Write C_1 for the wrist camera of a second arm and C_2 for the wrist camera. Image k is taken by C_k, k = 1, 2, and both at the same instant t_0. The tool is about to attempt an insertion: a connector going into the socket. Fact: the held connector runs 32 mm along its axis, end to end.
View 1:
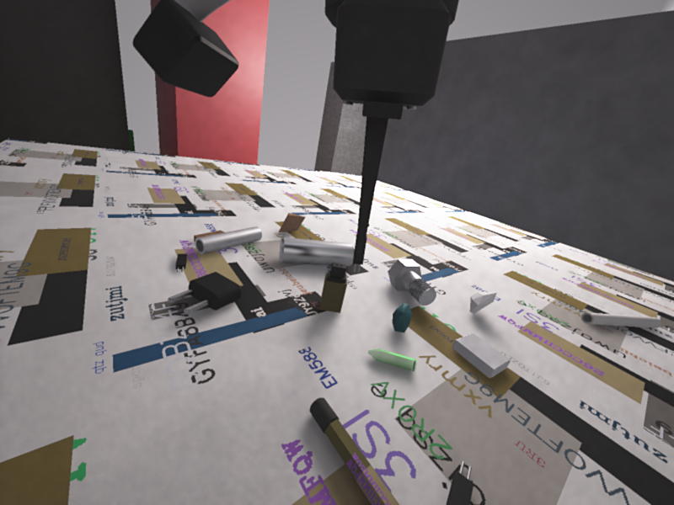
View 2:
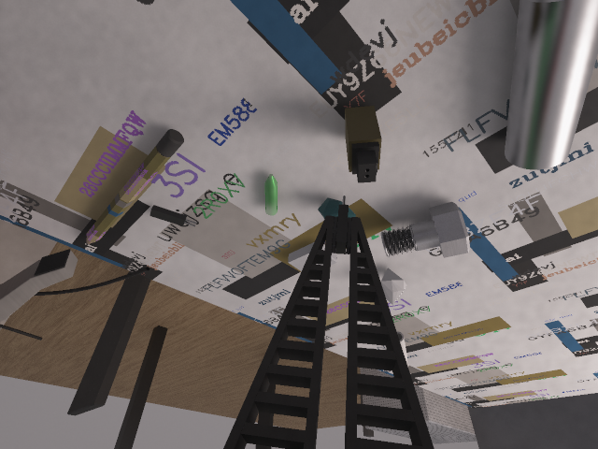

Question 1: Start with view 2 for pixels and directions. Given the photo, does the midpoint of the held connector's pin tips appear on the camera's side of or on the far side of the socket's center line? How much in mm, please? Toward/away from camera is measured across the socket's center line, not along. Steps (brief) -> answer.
View 2: tip at [344, 199], socket at [367, 173]
View 1: tip at [356, 271], socket at [339, 265]
Let g be the gap along the axis, d the offset away from view 2's camera, and s the offset to the right in view 2
s ≈ -12.3 mm
In view 2 it looks 10.4 mm out along the axis: 0.67 g + 0.74 d + 0.04 s = 10.4
In view 1 it looks 14.7 mm across the axis (right is positive): 0.98 d - 0.19 s = 14.7
Solving: g = 2.3 mm, d = 12.6 mm
Answer: 12.6 mm to the far side

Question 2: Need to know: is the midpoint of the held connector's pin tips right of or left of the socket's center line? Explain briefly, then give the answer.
Tip at [344, 199], socket at [367, 173]
Gap along the axis ≈ 2.4 mm
Pushed straight in, it lands at [343, 196]
Its miss has a component of 26.1 px left
Scale that way ≈ 2.11 px/mm
Offset = 26.1 / 2.11 = 12.4 mm
Answer: left

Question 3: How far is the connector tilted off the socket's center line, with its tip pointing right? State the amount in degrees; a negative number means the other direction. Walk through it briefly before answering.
Tip at [344, 199]
30 mm back along its center line: [341, 244]
If it were straight, that would be at [348, 248]
The difference has a component of 6.2 px left
At about 2.33 px/mm, that's 6.2 / 2.33 = 2.7 mm
Its tail end leans asin(2.7 / 30) = 5° that way, so its tip points right
Answer: 5

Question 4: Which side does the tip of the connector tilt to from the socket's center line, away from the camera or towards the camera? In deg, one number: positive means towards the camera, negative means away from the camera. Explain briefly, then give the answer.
Tip at [344, 199]
30 mm back along its center line: [341, 244]
If it were straight, that would be at [348, 248]
The difference has a component of 4.6 px towards the camera
At about 1.37 px/mm, that's 4.6 / 1.37 = 3.4 mm
Its tail end leans asin(3.4 / 30) = 7° that way, so its tip points away from the camera
Answer: -7

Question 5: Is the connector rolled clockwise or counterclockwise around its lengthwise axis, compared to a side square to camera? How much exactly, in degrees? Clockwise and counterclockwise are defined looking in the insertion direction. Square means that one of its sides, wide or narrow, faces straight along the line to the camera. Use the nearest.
Can't tell exactly from this view: somewhere between 10° clockwise and 20° counterclockwise. I'd look again from closer, or from another side.
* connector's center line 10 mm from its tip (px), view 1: [358, 261]
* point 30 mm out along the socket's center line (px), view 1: [346, 232]
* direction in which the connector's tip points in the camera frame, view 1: [-0.09, 0.87, 0.48]
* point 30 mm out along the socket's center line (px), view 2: [375, 222]
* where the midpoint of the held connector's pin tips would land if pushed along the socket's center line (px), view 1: [355, 274]

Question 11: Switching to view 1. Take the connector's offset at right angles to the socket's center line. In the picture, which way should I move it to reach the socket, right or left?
left
